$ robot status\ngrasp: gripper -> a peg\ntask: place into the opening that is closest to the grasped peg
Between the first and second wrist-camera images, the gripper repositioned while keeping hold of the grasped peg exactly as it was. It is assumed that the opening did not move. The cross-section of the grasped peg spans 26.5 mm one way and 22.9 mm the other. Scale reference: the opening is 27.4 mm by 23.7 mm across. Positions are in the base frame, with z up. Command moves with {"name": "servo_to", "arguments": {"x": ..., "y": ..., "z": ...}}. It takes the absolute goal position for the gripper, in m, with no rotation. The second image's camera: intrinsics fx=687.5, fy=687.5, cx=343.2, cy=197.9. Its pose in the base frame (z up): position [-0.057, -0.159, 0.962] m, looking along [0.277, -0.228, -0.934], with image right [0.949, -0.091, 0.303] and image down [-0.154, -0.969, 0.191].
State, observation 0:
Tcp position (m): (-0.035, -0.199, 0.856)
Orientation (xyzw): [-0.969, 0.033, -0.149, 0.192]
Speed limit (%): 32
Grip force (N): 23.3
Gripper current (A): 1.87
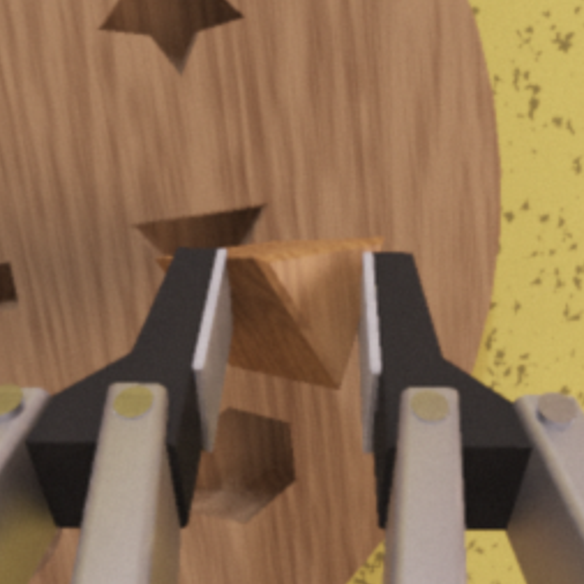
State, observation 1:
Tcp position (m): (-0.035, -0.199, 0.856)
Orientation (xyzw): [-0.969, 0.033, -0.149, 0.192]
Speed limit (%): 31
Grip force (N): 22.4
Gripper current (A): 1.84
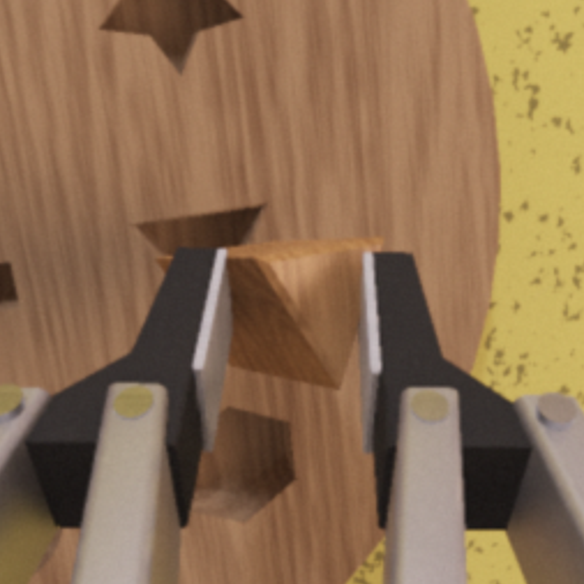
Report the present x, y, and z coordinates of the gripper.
(-0.035, -0.199, 0.856)
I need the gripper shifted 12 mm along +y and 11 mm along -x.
{"name": "servo_to", "arguments": {"x": -0.046, "y": -0.187, "z": 0.856}}
